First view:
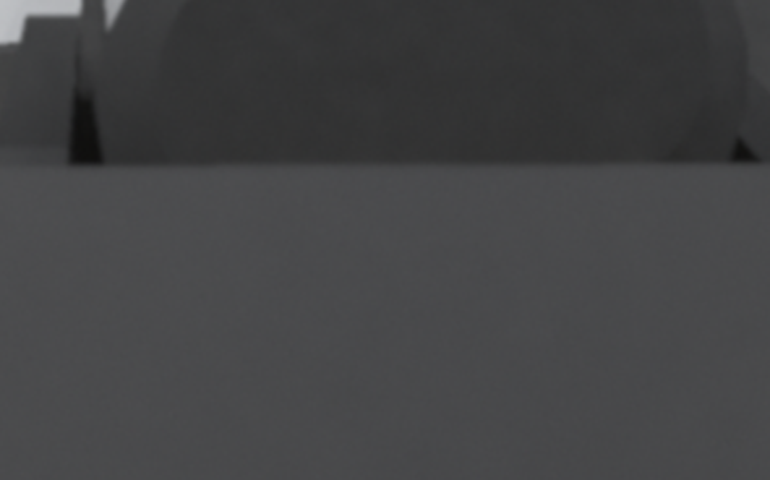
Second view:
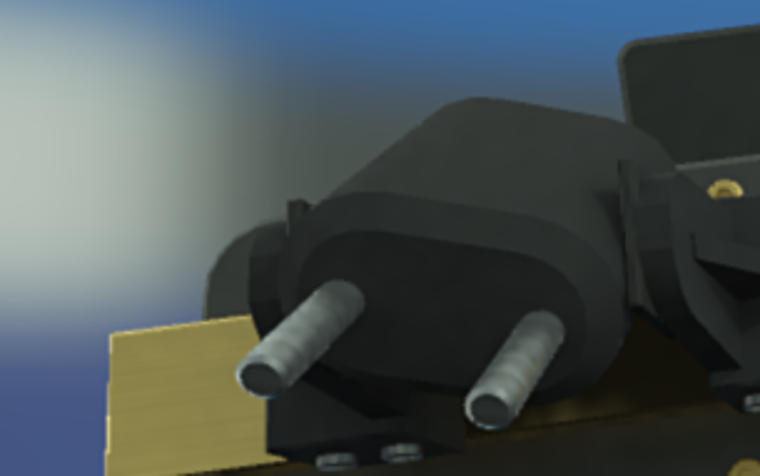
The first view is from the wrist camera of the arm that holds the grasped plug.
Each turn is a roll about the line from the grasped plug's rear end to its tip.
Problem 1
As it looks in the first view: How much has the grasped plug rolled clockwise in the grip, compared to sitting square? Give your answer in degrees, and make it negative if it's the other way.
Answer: -19
